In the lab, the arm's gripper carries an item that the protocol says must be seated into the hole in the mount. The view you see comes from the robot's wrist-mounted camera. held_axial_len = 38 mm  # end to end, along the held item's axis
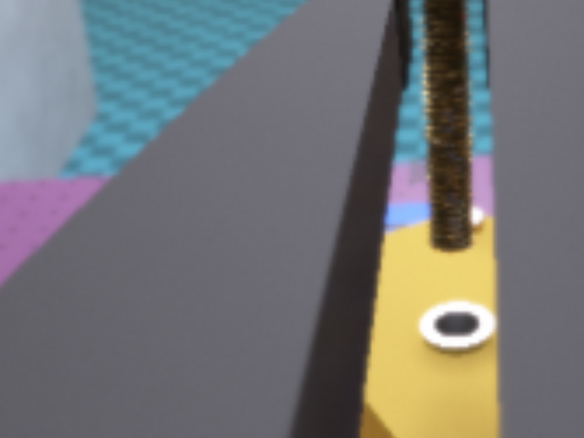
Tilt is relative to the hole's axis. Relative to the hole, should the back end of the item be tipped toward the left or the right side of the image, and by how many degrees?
Toward the left side, 2.0 degrees
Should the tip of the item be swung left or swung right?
It should be swung right.
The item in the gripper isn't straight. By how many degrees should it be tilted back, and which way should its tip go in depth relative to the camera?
5.5°, tip away from the camera
